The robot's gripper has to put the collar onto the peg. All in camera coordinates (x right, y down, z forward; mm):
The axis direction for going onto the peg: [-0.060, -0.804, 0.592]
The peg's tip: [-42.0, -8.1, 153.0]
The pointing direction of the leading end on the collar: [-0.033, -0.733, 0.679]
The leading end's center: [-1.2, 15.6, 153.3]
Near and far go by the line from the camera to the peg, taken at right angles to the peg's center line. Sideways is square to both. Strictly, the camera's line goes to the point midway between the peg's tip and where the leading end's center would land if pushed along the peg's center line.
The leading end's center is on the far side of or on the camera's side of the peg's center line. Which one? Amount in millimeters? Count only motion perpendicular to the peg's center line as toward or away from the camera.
Far side, 9.1 mm
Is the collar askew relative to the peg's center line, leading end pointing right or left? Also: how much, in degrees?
Right, 2°
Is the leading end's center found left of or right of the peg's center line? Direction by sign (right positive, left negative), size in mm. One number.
+41.0
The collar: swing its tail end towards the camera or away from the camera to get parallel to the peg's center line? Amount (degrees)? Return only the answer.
Away, 6°
